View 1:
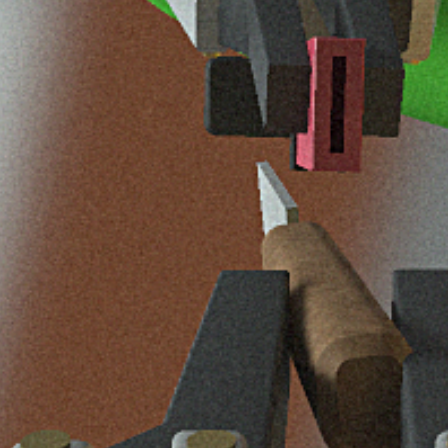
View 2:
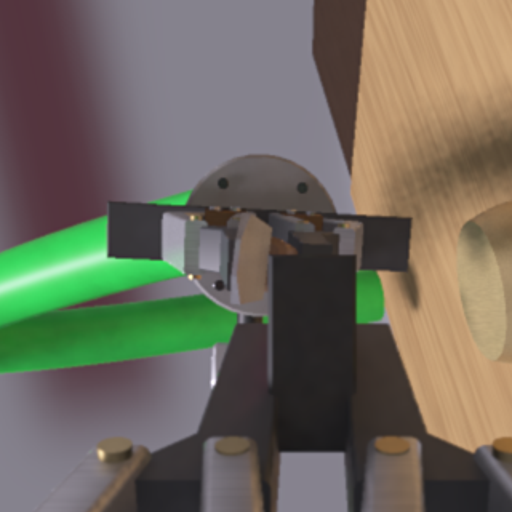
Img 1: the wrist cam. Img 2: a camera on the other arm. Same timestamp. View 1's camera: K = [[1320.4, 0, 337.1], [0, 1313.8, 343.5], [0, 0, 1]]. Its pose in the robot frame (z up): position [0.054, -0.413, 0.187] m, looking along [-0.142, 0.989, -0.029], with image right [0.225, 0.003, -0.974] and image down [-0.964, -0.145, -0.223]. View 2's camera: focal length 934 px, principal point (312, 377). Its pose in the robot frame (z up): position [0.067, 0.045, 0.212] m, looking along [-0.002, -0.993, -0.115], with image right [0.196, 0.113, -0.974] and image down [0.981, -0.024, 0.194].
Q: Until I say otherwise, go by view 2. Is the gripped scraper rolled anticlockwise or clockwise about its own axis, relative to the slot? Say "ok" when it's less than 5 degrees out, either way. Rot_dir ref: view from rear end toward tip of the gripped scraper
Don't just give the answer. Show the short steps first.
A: Across its tip, its midline runs from (233, 276) to (238, 239)
Matched to the slot, that would run from (236, 276) to (235, 238)
So it's rolled about 8° anticlockwise
=> anticlockwise
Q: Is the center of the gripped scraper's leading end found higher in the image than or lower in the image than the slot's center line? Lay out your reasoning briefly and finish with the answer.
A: Tip at (236, 257), slot at (312, 358)
Gap along the axis ≈ 3.3 mm
Pushed straight in, it lands at (234, 255)
Its miss has a component of 103.2 px toward the top of the picture
Scale that way ≈ 5.11 px/mm
Offset = 103.2 / 5.11 = 20.2 mm
=> higher
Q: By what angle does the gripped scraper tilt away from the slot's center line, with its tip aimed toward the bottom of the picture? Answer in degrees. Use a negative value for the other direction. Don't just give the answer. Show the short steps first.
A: Tip at (236, 257)
50 mm back along its center line: (259, 262)
If it were straight, that would be at (252, 283)
The difference has a component of 20.6 px toward the top of the picture
At about 3.96 px/mm, that's 20.6 / 3.96 = 5.2 mm
Its rear end leans asin(5.2 / 50) = 6° that way, so its tip points toward the bottom of the picture
=> 6
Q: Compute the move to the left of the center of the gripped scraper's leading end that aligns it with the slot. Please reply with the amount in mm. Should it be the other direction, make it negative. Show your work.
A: Tip at (236, 257), slot at (312, 358)
Gap along the axis ≈ 3.3 mm
Pushed straight in, it lands at (234, 255)
Its miss has a component of 77.6 px to the left
Scale that way ≈ 5.11 px/mm
Offset = 77.6 / 5.11 = 15.2 mm
=> -15.2
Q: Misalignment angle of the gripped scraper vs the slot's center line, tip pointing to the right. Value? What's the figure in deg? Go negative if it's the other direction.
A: -2
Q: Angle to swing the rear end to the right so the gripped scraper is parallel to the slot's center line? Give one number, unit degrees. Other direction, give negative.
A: -2
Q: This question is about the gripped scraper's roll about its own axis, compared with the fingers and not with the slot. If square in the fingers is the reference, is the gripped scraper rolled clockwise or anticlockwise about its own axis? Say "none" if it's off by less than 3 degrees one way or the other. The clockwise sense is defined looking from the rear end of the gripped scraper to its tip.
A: anticlockwise
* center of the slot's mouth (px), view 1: (337, 105)
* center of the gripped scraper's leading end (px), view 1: (263, 201)
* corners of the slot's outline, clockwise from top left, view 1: (332, 56), (346, 56), (343, 153), (329, 152)
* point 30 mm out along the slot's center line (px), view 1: (355, 103)
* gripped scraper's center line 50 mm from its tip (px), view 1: (289, 251)
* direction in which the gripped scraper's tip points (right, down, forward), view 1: [-0.14, -0.27, 0.95]
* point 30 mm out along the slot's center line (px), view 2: (312, 361)
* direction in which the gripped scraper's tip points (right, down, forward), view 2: [-0.04, 0.10, -0.99]
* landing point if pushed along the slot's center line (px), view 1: (262, 200)
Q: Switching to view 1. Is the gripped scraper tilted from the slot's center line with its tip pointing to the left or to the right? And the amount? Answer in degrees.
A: left, 2 degrees
